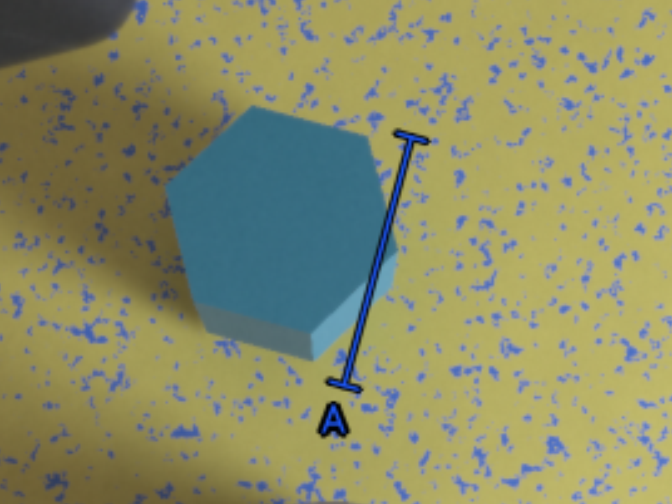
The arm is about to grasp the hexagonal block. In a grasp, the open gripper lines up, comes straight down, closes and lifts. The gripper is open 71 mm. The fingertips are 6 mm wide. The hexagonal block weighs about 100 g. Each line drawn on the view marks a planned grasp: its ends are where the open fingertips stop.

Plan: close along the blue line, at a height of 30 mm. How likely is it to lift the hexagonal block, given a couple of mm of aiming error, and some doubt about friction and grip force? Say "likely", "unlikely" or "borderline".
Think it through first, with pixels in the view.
Open fingertips: (344, 385) and (411, 137)
Way in: clear.
The fingers overlap it by 14 mm from their tips.
They meet a corner or a slope.
That's too steep for friction to hold.
Answer: unlikely
